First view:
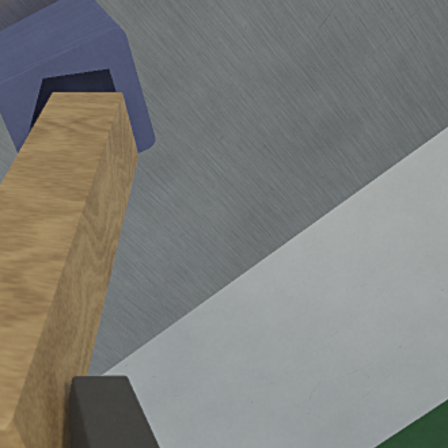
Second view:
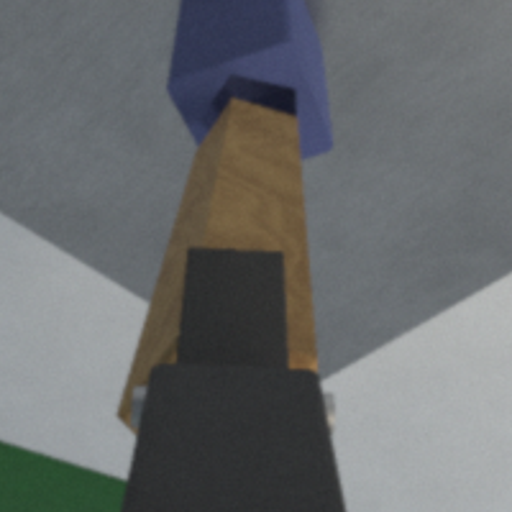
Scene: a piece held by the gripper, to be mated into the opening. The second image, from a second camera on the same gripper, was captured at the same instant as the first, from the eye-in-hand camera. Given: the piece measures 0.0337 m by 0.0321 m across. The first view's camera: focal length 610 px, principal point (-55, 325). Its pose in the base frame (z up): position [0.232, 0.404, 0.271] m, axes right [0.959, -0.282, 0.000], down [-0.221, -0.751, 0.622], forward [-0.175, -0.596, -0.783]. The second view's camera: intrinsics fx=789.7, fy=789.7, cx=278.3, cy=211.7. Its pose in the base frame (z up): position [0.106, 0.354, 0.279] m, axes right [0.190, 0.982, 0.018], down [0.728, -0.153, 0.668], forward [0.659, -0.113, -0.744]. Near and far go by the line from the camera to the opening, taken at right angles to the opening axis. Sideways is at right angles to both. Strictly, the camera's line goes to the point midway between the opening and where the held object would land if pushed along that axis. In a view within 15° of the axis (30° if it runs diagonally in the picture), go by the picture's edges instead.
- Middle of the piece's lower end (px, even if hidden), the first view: (85, 136)
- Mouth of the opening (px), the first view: (76, 118)
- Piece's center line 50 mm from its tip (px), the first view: (55, 213)
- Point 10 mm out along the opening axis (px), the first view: (81, 128)
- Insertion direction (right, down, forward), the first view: [0.00, -0.62, 0.78]
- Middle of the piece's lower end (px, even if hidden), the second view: (252, 149)
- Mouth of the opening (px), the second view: (252, 118)
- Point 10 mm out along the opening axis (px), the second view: (252, 136)
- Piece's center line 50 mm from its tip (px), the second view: (246, 210)
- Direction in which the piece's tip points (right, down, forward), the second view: [0.00, -0.39, 0.92]
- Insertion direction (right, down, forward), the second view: [-0.02, -0.67, 0.74]
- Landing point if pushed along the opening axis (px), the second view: (252, 119)
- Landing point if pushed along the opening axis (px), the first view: (77, 118)
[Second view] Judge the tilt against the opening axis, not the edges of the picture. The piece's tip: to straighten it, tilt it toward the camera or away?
Toward, by 19°.
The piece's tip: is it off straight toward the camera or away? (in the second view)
Away, by 19°.
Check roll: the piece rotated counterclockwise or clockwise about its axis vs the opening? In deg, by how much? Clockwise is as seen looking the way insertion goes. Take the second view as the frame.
Clockwise, 2 degrees
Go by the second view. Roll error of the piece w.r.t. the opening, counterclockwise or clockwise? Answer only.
Clockwise
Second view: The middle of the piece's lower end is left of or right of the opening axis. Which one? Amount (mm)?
0 mm
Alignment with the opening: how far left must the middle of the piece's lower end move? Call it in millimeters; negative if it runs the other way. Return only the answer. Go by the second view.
0
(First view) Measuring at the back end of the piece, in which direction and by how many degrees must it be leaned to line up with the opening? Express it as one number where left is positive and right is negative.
-18°
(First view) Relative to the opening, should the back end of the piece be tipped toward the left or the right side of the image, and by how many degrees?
Toward the right side, 18 degrees
